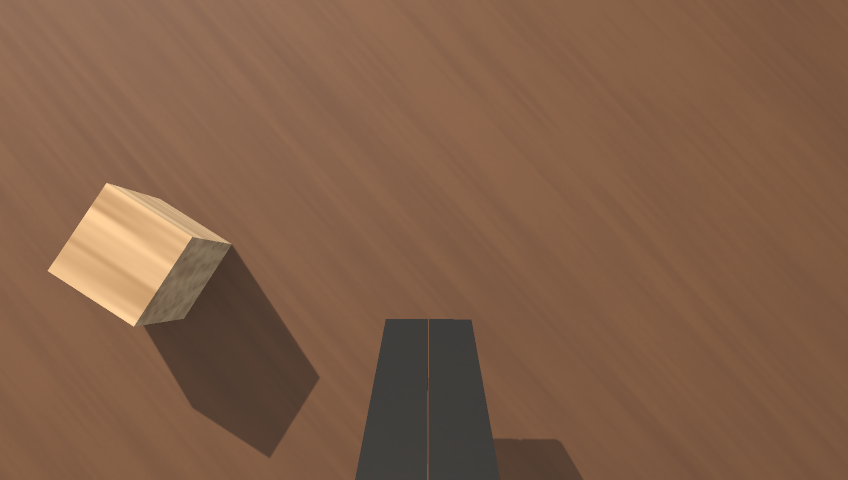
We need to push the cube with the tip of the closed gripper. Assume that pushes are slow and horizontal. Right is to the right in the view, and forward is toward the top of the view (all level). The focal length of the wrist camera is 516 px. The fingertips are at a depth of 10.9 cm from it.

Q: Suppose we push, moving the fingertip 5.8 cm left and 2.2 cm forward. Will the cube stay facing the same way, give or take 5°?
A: No

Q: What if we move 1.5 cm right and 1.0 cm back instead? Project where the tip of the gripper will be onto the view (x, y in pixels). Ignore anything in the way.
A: (500, 400)

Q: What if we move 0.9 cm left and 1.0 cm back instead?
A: (385, 400)

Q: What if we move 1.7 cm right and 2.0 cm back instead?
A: (508, 450)
